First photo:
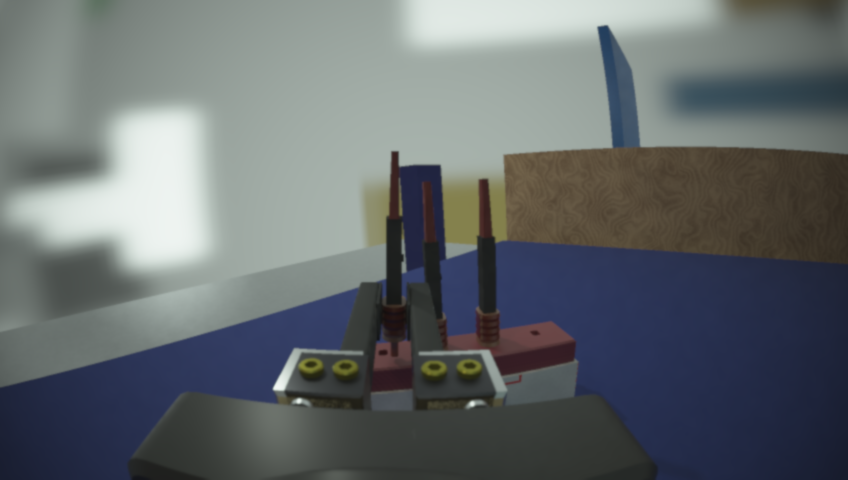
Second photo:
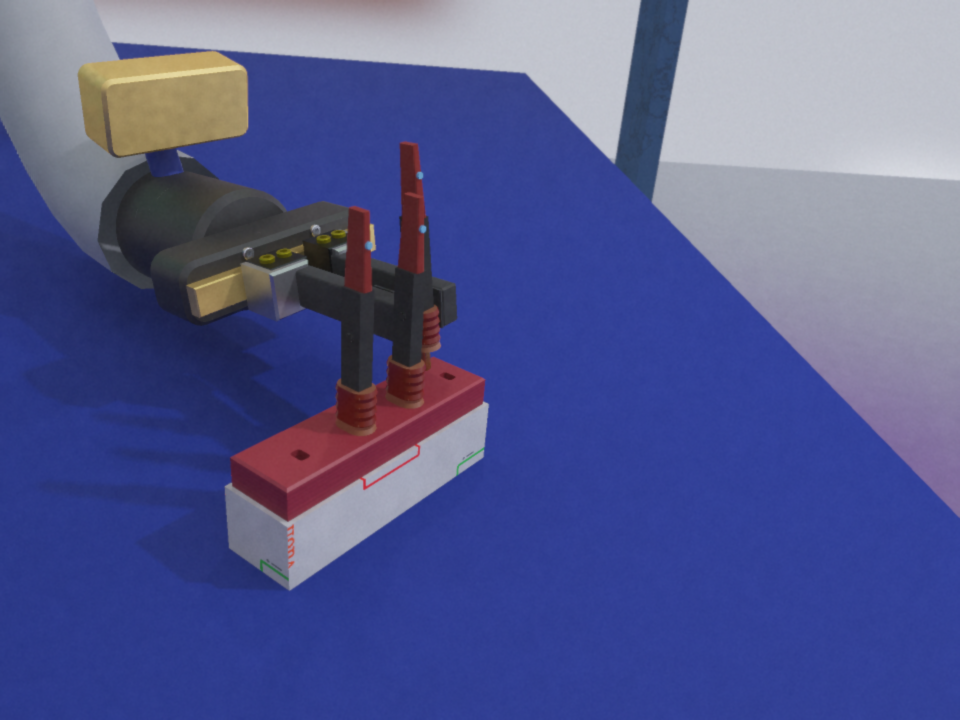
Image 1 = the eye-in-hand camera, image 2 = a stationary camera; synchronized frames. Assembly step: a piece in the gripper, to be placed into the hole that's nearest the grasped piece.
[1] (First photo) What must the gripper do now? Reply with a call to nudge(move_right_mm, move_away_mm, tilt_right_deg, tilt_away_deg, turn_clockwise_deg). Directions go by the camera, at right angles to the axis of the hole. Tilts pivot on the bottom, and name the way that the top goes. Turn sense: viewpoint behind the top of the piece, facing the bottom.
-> nudge(-4.9, 7.4, -4, 5, -3)
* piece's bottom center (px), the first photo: (394, 353)
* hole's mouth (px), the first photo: (383, 352)
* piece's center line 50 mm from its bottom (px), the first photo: (394, 239)
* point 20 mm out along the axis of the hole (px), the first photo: (378, 311)
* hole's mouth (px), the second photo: (447, 376)
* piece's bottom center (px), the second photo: (424, 368)
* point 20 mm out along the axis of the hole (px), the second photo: (451, 327)
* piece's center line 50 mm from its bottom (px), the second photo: (415, 240)
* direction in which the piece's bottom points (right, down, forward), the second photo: [0.03, 0.89, 0.46]
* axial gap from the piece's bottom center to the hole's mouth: 3 mm
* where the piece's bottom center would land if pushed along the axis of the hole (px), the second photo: (423, 374)
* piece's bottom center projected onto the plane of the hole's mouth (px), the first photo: (395, 359)
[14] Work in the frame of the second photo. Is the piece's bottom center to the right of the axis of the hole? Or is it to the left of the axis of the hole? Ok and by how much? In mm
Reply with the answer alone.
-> left, 9 mm
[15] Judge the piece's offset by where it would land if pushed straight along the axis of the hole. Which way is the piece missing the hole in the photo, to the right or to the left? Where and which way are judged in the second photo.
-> It's missing it to the left.
